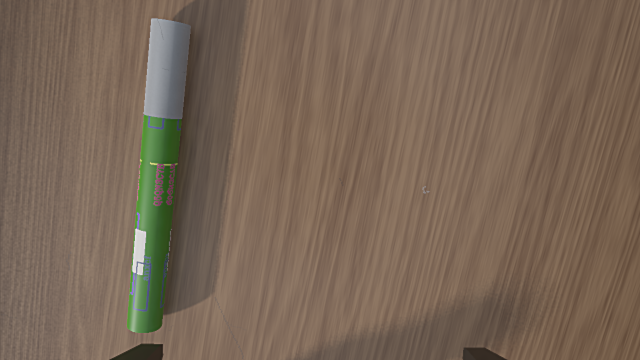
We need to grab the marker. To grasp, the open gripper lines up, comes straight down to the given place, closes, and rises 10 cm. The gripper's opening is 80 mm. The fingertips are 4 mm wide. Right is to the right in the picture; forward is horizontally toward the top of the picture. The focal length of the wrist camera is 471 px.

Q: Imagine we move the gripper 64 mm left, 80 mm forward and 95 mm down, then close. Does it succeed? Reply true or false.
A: true

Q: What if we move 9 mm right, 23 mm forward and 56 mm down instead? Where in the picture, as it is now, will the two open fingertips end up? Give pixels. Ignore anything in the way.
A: (231, 214) and (444, 216)
